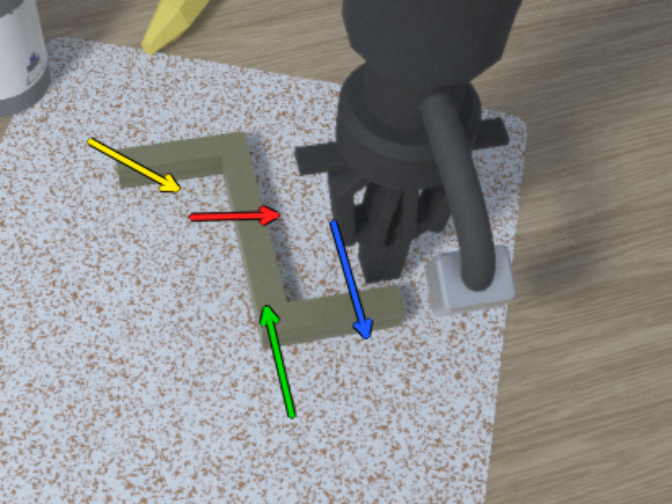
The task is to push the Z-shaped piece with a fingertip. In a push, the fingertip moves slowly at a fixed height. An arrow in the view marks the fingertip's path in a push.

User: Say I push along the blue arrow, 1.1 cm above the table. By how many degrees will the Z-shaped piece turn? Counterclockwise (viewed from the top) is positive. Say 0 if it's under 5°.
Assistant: -9
